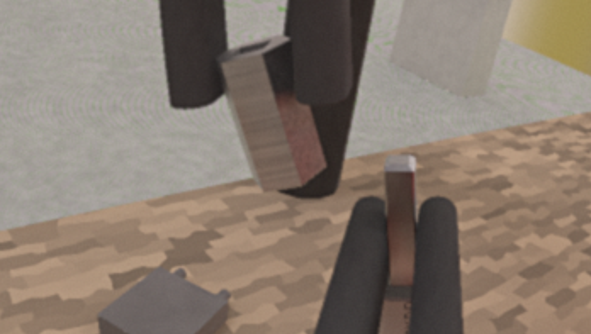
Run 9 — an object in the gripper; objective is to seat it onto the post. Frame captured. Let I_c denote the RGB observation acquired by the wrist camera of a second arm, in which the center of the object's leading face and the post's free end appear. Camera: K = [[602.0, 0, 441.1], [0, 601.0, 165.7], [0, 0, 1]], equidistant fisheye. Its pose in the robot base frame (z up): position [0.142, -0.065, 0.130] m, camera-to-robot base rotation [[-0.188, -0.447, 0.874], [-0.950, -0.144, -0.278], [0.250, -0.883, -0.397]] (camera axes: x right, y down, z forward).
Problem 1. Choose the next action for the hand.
Tilt the object's rear end 10° right and 2° closer to the camera, pivoting on its leading end. Shift the object 22.4 mm right and 5.4 mm farther from the camera. Then push it straight on.
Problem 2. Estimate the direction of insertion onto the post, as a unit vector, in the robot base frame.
[0.00, -0.26, -0.97]
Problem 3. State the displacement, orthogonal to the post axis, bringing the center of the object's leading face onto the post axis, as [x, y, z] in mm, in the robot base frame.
[5.1, -21.7, 5.7]
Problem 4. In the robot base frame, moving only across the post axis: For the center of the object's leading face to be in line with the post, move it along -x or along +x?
+x
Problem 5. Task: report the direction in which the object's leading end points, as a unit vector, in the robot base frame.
[-0.04, -0.42, -0.91]
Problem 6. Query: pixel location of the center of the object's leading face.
(289, 173)
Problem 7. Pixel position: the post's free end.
(399, 159)
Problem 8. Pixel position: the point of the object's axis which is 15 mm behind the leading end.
(267, 103)
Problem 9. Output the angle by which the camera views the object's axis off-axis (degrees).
67
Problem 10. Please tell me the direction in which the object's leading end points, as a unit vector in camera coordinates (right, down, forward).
[0.18, 0.88, 0.44]
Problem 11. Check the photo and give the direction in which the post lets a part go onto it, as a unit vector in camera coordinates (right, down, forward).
[0.00, 0.89, 0.46]
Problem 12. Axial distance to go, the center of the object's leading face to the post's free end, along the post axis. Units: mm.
1.5 mm
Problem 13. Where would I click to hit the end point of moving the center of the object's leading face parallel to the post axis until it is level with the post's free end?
(290, 180)
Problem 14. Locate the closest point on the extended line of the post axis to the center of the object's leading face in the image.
(399, 152)
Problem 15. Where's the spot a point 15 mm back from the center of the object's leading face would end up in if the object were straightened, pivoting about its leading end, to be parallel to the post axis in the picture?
(281, 102)
